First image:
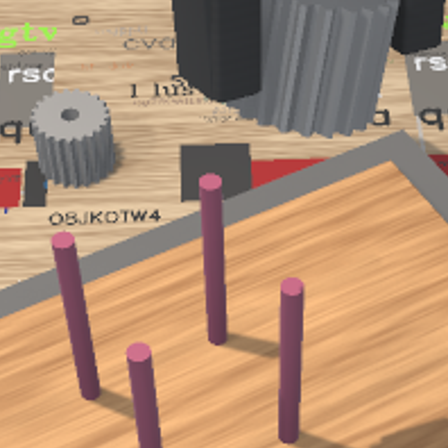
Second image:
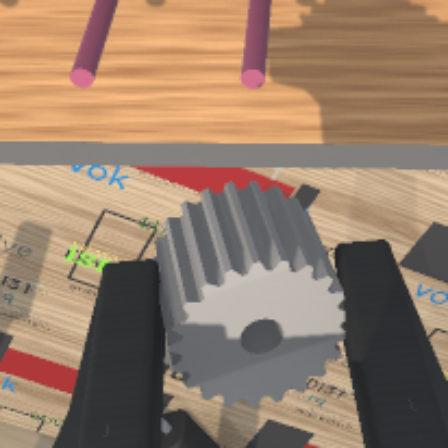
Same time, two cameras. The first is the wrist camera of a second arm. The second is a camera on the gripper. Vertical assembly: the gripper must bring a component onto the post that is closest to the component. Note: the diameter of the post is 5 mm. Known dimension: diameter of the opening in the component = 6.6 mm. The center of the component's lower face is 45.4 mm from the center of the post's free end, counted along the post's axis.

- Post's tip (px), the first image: (292, 286)
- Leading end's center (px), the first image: (297, 102)
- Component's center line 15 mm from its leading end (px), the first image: (312, 14)
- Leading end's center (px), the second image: (235, 250)
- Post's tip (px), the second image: (252, 79)
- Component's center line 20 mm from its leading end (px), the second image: (261, 334)
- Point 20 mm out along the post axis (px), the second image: (246, 145)
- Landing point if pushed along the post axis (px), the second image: (251, 81)
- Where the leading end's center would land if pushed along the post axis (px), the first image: (292, 288)
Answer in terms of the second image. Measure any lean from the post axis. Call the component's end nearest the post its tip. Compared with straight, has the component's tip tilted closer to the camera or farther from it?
Farther from the camera.
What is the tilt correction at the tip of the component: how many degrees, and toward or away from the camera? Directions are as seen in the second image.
12° toward the camera
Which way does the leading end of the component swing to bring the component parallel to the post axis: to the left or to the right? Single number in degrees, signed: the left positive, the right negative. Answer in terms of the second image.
-15
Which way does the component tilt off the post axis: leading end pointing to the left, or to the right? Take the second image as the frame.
Left
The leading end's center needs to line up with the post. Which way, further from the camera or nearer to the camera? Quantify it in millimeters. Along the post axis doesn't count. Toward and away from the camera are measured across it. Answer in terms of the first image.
Further, 0.6 mm
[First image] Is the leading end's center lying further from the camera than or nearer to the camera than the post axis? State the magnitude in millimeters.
Nearer, 0.6 mm
